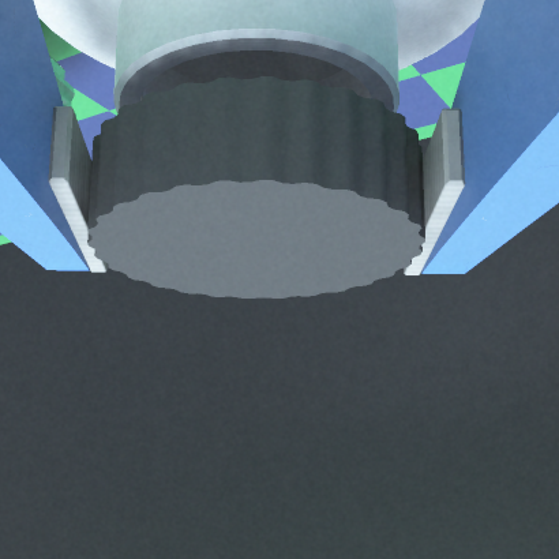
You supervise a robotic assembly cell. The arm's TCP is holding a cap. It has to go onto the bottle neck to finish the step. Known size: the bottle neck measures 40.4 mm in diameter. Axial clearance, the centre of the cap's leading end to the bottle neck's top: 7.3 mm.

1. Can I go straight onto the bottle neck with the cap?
Yes. It's lined up and straight, so push it straight on.
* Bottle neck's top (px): (256, 112)
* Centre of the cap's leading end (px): (256, 160)
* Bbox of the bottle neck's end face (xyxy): [120, 37, 393, 170]
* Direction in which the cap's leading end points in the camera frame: [0.02, -0.96, 0.26]
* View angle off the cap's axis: 65°
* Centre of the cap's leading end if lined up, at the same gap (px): (255, 159)
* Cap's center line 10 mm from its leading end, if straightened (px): (255, 226)
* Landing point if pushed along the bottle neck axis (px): (256, 113)
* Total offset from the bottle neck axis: 0.1 mm
